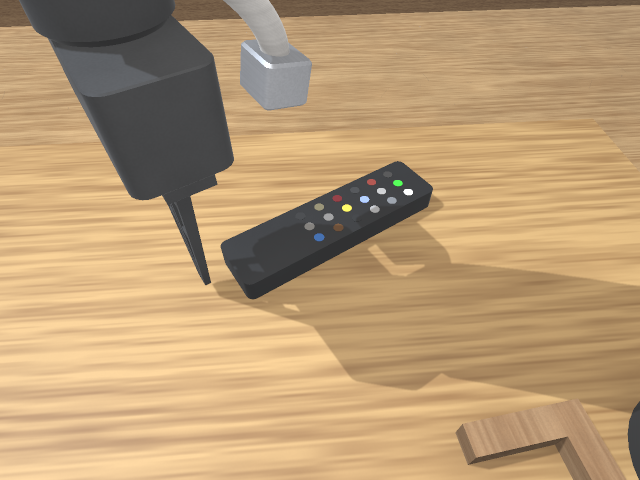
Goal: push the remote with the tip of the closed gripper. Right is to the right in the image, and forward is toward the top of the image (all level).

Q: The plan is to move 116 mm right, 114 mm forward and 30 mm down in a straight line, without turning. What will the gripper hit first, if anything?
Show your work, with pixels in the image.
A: Path of the gripper's tip: [204, 277] to [367, 190]
Height above the table: 11 mm to -18 mm
After 18 mm, a finger hits the remote at [228, 257].
Answer: The remote
